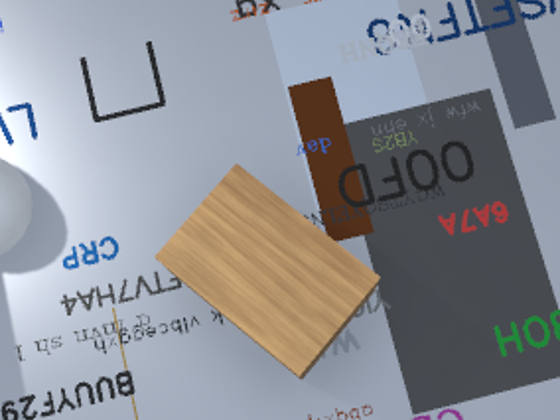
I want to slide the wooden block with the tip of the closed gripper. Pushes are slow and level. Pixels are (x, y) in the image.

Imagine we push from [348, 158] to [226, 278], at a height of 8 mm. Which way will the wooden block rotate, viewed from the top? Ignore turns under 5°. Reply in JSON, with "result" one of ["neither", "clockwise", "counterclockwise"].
{"result": "counterclockwise"}
